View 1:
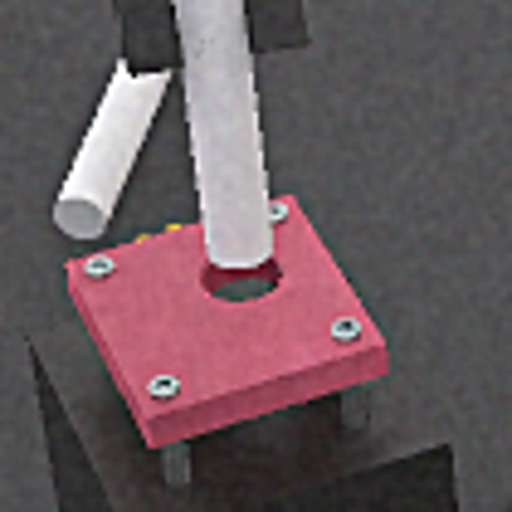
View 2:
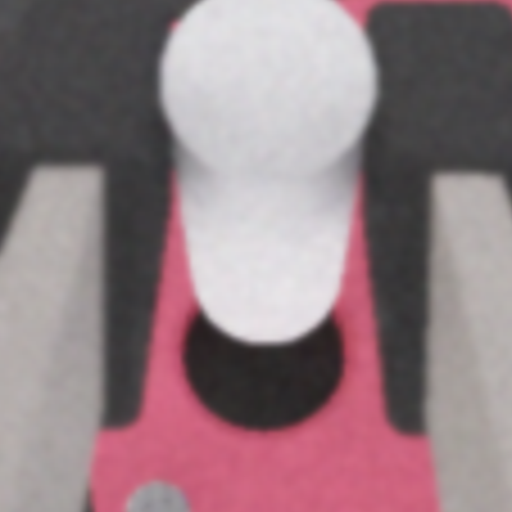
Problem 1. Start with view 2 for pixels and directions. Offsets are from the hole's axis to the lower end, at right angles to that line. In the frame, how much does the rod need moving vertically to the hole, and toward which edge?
5.2 mm, toward the bottom edge

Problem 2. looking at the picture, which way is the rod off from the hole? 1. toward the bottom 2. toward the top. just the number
2

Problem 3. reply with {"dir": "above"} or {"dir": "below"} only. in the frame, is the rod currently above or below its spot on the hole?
{"dir": "above"}
